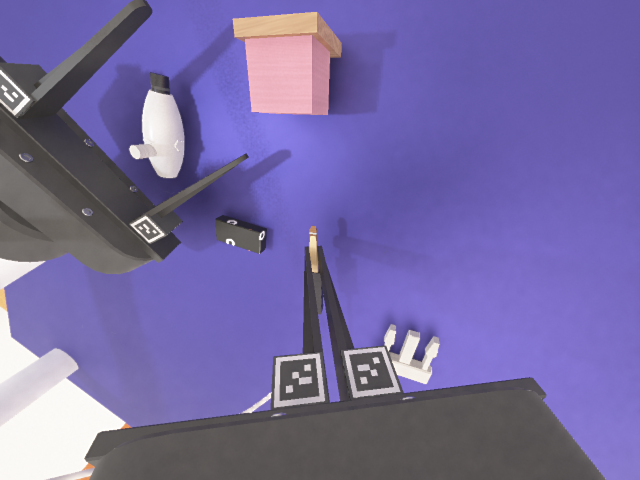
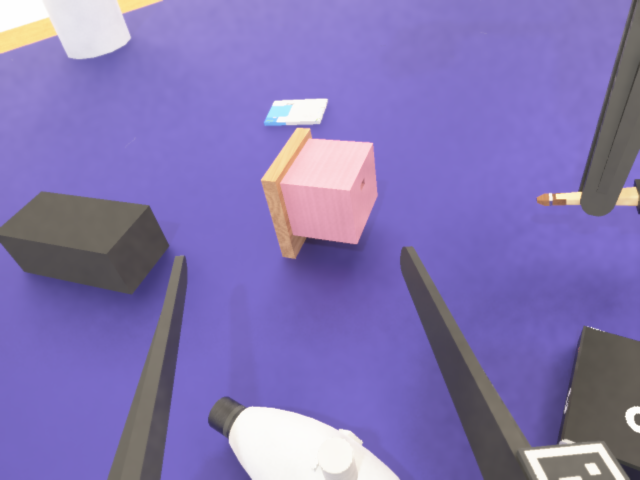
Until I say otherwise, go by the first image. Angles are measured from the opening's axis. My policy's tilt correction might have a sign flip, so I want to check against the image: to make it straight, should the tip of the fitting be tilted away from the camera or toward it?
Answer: The tip should be tilted toward the camera.

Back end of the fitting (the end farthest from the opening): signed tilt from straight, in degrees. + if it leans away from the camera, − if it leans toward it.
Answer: -9°

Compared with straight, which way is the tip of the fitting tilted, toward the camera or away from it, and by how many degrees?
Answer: Away from the camera, 9°

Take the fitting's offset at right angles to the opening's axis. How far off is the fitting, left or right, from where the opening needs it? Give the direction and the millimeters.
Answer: 14 mm right

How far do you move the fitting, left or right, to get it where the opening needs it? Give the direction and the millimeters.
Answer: 14 mm left

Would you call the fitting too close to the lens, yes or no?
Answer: No

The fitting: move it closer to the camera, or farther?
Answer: Closer
